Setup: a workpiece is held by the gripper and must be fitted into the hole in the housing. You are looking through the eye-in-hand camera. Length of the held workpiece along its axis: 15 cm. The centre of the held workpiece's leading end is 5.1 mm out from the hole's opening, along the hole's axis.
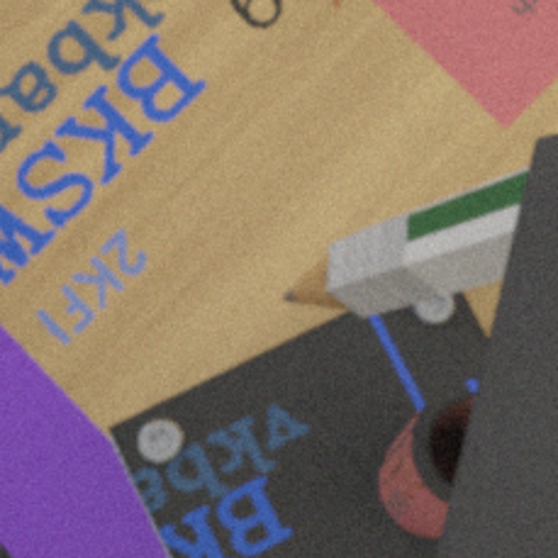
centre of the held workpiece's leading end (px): [286, 297]
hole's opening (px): [475, 444]
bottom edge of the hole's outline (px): [473, 491]
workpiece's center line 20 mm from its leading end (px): [359, 274]
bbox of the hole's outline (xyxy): [430, 399, 520, 490]
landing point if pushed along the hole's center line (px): [284, 307]

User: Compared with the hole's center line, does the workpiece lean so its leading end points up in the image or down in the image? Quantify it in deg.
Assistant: 3 degrees up

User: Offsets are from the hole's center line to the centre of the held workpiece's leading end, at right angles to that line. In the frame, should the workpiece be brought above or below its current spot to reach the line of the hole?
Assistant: Below

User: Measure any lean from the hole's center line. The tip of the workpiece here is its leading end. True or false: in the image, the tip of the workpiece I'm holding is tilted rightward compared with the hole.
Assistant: False

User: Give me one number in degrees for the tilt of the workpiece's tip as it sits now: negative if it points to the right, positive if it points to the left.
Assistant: +21°
